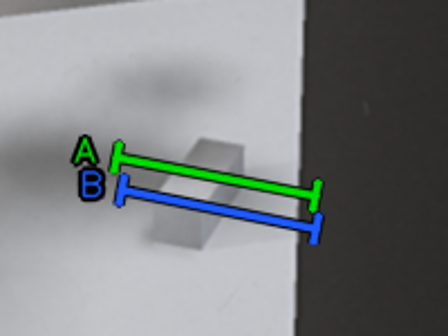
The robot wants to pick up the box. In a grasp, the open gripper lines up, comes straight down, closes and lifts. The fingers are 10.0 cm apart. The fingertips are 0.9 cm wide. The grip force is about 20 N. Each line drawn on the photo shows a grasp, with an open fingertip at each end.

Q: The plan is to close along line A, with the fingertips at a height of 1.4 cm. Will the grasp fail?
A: No.
